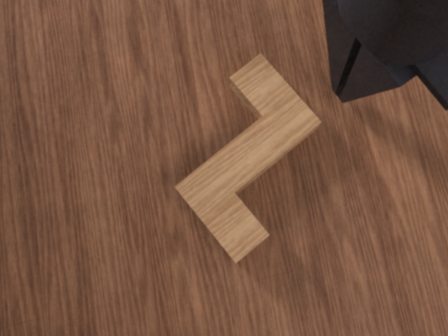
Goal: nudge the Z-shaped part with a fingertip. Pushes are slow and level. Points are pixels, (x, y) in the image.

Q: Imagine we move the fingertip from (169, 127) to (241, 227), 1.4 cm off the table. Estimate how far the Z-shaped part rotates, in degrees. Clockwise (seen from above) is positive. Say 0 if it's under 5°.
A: -41
